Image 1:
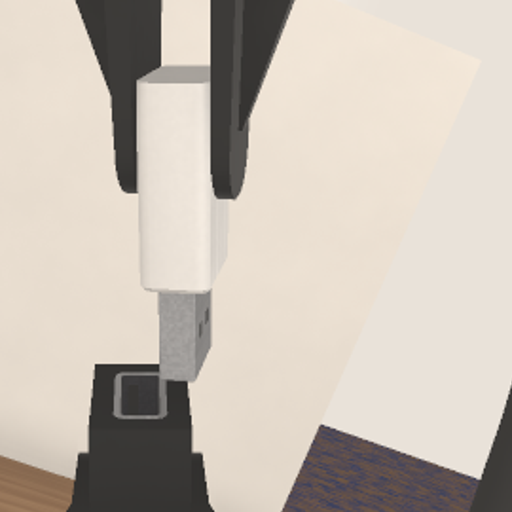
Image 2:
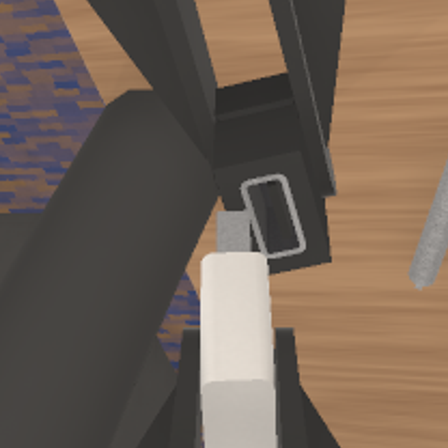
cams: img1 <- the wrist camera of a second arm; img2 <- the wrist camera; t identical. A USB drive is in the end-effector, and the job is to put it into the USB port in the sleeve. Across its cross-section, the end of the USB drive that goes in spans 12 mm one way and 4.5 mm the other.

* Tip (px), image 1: (186, 363)
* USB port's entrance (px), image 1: (140, 394)
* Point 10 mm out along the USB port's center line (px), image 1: (140, 321)
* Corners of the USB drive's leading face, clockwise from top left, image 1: (178, 344), (211, 346), (195, 383), (159, 380)
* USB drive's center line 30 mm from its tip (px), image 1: (184, 127)
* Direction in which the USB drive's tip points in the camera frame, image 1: [0.02, 0.94, 0.35]
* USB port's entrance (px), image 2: (273, 217)
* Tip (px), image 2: (234, 245)
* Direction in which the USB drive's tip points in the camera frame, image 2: [-0.02, -0.55, 0.84]
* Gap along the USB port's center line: 4 mm
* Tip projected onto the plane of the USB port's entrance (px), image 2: (234, 227)
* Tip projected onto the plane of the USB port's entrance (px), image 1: (185, 393)
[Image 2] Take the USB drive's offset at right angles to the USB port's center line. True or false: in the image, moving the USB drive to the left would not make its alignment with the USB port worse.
False
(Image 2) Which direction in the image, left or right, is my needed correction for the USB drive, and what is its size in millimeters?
Right, 6 mm
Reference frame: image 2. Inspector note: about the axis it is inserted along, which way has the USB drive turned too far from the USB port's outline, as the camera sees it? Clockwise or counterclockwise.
clockwise
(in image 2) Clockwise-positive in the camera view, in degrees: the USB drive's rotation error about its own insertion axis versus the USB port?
13°
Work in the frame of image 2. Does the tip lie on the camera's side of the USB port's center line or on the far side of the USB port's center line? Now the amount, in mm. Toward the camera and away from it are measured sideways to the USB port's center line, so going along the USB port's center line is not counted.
Far side, 2 mm
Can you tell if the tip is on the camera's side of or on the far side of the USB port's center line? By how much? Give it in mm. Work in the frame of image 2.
Far side, 2 mm
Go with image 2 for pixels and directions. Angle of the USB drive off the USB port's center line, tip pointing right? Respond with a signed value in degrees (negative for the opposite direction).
-1
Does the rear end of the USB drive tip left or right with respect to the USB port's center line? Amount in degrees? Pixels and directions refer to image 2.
Right, 1 deg
